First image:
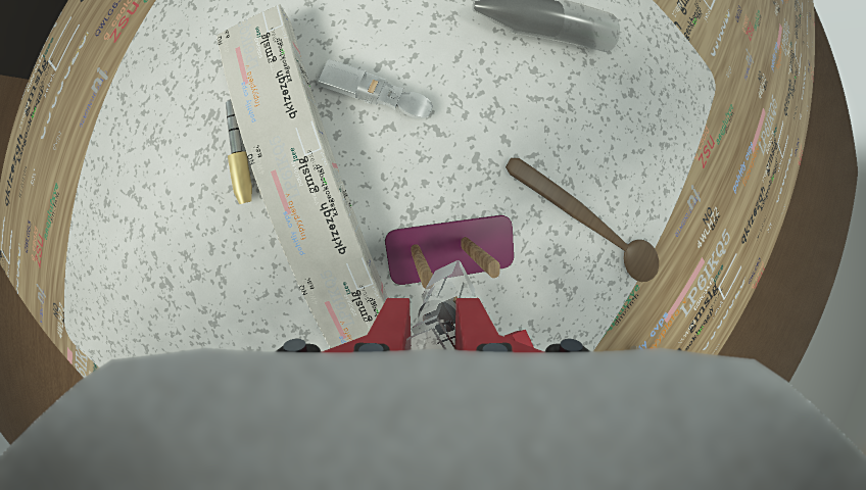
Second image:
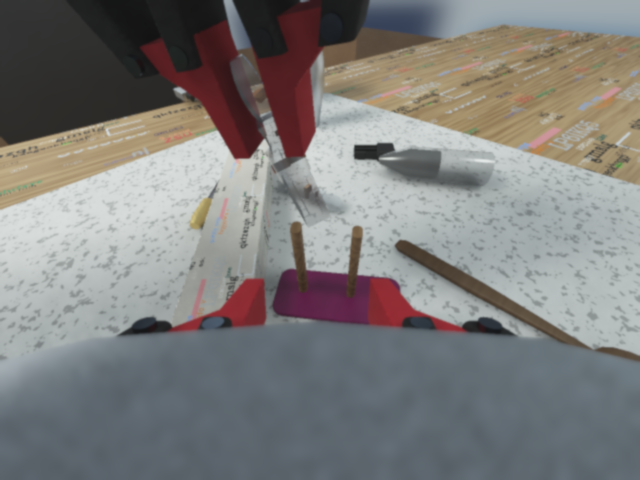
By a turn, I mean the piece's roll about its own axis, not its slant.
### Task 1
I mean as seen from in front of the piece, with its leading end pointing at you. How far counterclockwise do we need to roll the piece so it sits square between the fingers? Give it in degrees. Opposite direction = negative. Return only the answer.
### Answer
29
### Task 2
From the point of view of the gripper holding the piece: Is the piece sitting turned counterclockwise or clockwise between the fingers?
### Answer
counterclockwise
